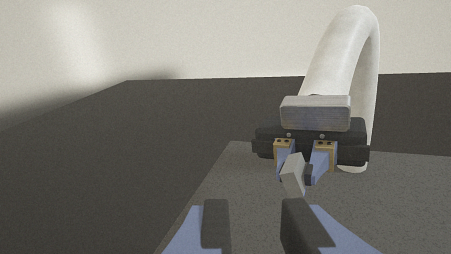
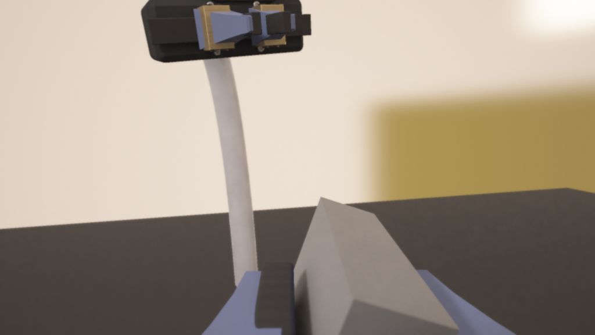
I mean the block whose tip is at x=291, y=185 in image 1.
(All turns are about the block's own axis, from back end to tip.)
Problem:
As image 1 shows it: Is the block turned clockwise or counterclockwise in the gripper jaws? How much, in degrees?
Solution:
18.4 degrees counterclockwise
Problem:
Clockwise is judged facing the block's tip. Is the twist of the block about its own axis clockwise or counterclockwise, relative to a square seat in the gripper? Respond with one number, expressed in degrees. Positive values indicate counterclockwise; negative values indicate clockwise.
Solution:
+18.4
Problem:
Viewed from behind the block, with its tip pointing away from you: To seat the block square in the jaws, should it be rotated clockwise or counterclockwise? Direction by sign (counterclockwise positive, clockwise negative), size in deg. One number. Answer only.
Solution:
+18.4
